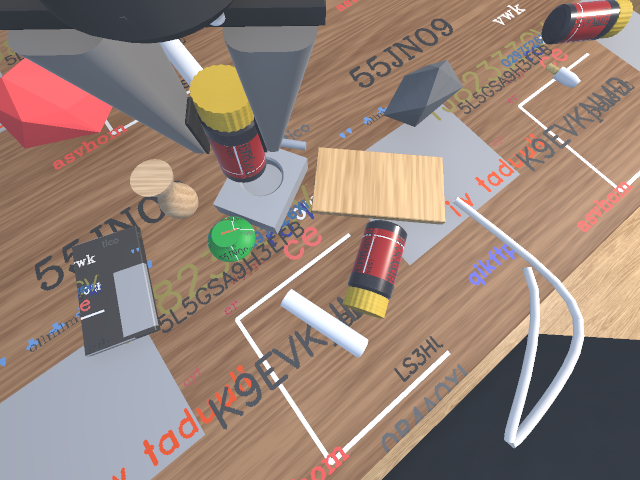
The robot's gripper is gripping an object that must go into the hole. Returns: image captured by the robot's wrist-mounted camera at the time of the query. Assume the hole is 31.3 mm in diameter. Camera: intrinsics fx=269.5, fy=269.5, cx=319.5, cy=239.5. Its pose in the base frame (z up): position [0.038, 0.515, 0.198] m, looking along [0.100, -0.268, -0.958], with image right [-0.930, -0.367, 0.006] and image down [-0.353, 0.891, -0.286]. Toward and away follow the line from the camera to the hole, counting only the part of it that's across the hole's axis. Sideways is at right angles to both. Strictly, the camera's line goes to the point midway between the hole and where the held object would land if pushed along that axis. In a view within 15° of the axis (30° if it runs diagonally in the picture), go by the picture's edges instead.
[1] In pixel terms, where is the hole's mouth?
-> (261, 175)

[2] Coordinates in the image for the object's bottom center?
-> (244, 164)

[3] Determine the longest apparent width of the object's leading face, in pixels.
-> 39

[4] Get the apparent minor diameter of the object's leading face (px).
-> 33

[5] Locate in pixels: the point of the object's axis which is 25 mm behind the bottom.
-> (237, 140)

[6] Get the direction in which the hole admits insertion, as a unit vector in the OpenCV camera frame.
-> [-0.01, 0.29, 0.96]

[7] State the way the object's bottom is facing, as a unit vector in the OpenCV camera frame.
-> [-0.10, 0.30, 0.95]

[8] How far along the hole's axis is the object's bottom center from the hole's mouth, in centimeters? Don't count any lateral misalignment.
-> 2.41 cm

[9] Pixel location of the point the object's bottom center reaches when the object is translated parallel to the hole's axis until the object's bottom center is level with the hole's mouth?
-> (252, 182)

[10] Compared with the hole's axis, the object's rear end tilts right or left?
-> Right

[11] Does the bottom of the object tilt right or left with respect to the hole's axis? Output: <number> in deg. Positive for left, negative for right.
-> 5

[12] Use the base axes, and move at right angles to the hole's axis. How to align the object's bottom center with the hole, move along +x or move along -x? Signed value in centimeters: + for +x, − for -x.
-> -0.37

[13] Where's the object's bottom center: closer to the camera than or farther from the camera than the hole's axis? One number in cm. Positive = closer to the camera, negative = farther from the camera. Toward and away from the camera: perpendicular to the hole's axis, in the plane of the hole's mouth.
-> 0.24

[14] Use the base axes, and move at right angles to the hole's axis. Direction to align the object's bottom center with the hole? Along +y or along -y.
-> -y

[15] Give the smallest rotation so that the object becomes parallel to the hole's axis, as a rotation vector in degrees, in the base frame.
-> [-3, 5, 0]

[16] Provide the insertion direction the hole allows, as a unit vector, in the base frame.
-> [0.00, 0.00, -1.00]

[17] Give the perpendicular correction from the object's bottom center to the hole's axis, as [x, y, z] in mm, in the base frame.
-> [-3.7, -7.3, 0.0]

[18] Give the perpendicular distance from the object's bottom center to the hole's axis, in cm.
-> 0.82
